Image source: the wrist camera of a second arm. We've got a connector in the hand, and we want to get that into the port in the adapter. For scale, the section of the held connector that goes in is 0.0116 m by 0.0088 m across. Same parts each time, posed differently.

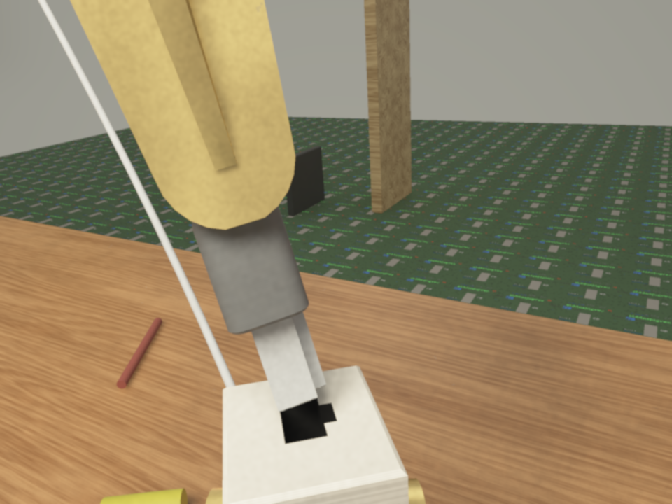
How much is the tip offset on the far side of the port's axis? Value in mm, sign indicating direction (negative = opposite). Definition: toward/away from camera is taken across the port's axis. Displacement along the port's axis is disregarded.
2.0

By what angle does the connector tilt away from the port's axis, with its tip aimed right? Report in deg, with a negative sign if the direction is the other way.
11

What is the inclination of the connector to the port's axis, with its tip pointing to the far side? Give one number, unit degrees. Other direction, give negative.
-10

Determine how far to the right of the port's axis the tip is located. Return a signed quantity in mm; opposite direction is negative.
-0.9

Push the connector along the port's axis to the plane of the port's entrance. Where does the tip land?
x=295, y=411

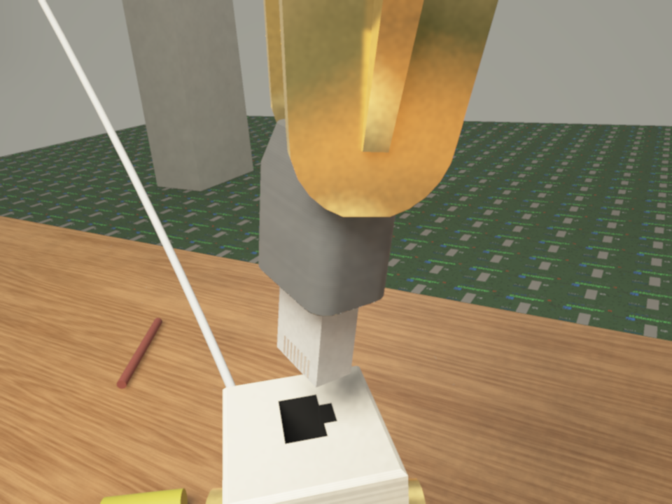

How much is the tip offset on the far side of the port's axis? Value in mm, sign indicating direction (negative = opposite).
-0.6

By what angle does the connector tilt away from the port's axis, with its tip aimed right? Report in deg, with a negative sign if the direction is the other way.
-8

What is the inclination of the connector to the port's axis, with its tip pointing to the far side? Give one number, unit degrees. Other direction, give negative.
8

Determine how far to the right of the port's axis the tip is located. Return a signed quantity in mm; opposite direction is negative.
2.8

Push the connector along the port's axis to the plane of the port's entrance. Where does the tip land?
x=318, y=417

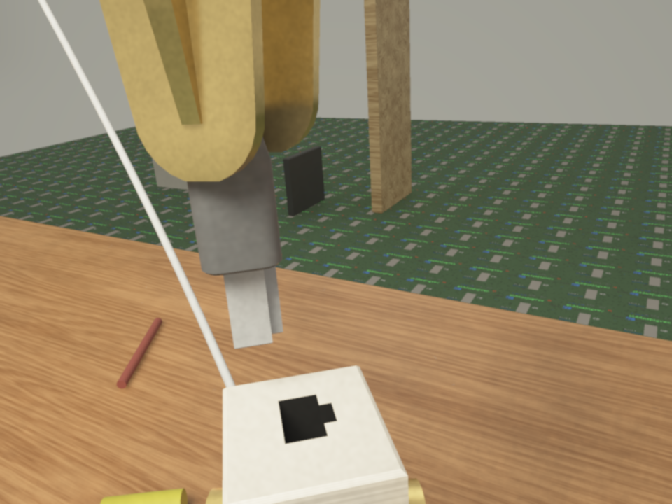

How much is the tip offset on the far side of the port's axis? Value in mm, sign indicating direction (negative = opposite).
12.8

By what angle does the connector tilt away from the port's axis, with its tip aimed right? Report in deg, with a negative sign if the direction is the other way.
0

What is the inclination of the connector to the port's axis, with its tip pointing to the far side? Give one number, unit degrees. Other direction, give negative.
0

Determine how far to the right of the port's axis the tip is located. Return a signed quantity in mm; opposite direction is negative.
-6.7

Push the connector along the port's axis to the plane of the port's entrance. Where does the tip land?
x=259, y=382

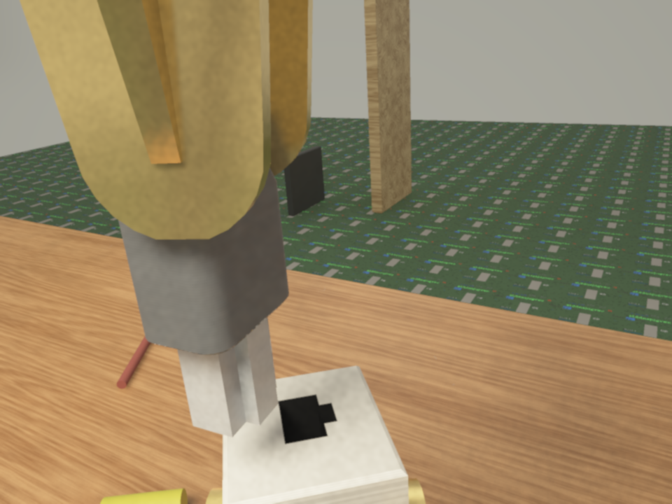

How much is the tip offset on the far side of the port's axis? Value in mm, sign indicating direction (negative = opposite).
-9.2

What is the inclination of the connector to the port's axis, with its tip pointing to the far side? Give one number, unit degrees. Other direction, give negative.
3

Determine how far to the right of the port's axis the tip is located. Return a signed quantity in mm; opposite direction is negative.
-9.7

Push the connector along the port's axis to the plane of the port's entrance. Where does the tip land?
x=246, y=465

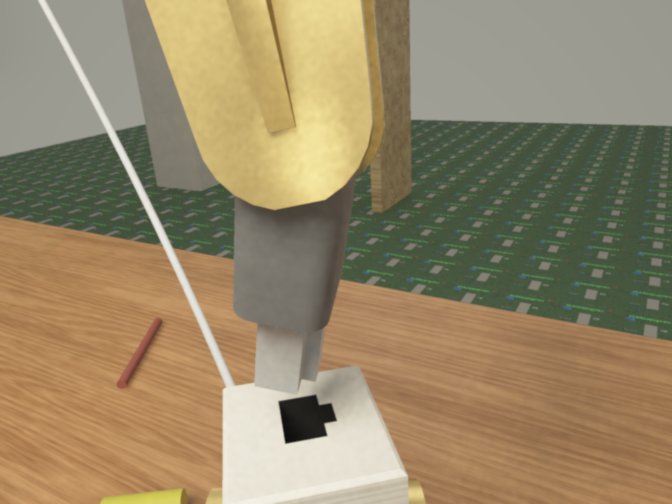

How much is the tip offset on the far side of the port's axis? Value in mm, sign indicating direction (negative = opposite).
-1.9

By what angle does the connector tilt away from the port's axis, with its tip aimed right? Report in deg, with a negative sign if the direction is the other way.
-9

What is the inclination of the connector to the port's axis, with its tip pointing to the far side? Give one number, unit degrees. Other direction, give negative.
14

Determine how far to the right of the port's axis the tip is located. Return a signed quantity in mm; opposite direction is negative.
-1.8

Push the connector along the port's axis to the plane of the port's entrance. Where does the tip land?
x=291, y=426

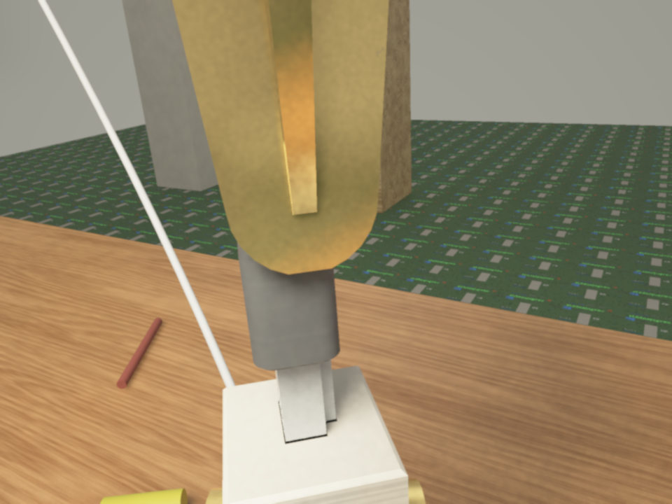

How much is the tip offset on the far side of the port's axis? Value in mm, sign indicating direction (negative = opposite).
0.0

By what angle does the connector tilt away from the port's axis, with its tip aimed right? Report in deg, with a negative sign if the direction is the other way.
0

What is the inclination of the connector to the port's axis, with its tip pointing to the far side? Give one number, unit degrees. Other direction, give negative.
0

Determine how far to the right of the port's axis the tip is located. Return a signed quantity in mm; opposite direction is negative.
0.0

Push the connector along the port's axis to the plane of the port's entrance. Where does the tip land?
x=301, y=417

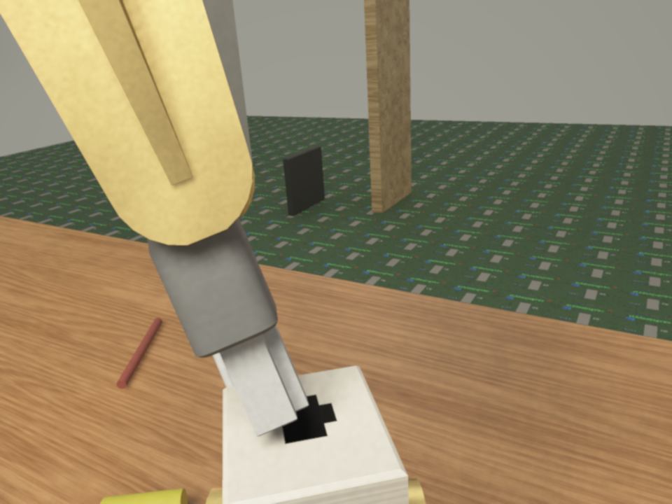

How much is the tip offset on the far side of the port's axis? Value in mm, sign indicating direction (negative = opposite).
-2.4

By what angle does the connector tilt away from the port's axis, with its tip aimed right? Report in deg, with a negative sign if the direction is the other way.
16

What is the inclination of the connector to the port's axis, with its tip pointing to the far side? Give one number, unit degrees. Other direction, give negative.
-15

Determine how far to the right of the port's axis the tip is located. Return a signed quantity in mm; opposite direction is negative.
-4.0

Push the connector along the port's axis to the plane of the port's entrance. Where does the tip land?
x=278, y=430

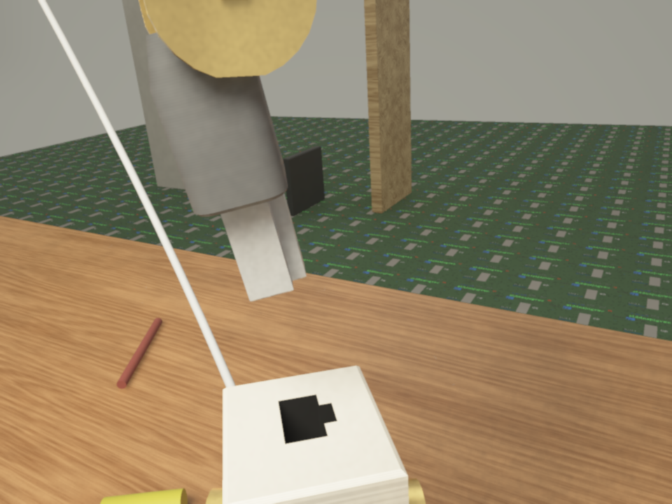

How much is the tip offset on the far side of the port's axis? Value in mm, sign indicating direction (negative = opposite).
1.7

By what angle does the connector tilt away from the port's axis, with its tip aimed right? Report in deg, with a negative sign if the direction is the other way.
9

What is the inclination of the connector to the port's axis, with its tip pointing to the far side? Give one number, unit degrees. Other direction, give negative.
3

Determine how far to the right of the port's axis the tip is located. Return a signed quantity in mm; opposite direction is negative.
-2.2

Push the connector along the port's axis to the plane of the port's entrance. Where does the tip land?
x=287, y=413
